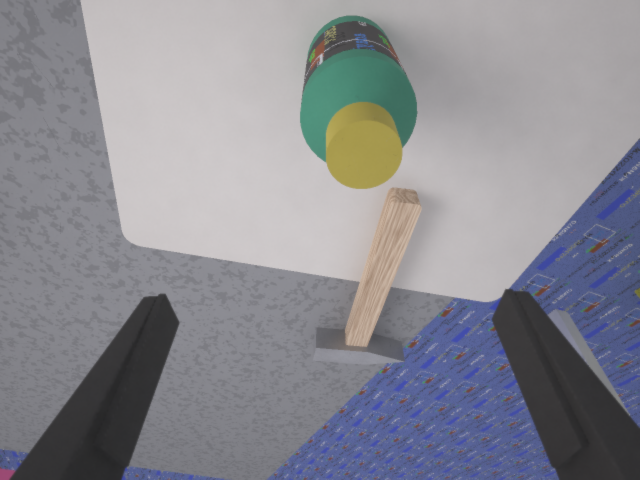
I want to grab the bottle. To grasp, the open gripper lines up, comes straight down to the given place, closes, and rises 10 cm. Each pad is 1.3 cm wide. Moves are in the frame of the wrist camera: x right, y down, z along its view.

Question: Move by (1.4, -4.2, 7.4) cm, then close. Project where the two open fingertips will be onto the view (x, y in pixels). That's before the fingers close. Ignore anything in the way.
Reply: (265, 192) and (451, 187)

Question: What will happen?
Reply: The fingers miss it, and close on air.

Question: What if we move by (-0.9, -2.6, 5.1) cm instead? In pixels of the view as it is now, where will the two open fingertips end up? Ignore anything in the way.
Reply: (201, 223) and (415, 219)

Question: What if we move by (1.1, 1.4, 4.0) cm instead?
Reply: (244, 325) and (475, 323)
